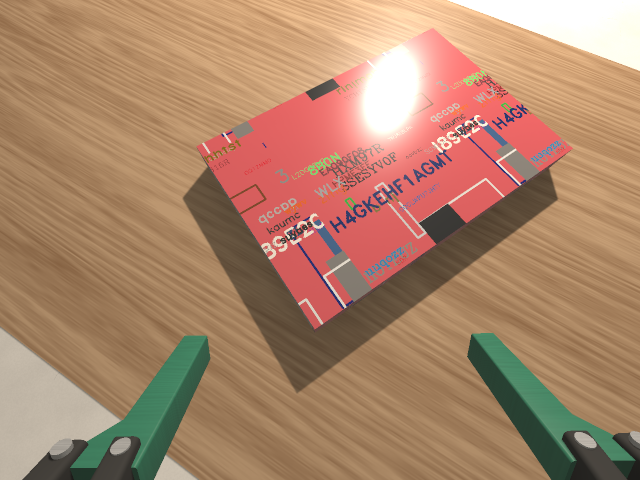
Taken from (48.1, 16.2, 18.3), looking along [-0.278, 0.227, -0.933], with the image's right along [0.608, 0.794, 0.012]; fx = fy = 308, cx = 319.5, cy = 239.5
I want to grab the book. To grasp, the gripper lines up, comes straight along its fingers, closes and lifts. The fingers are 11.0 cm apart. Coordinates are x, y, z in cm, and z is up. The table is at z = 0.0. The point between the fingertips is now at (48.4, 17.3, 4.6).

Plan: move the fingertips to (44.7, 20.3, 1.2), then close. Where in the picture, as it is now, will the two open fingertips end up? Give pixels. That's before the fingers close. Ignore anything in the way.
(241, 262) and (430, 261)

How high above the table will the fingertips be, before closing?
1.2 cm

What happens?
It slips out as the fingers close.

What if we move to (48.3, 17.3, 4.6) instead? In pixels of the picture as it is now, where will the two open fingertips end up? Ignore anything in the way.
(208, 346) and (467, 344)

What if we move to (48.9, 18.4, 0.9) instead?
(254, 345) and (458, 344)
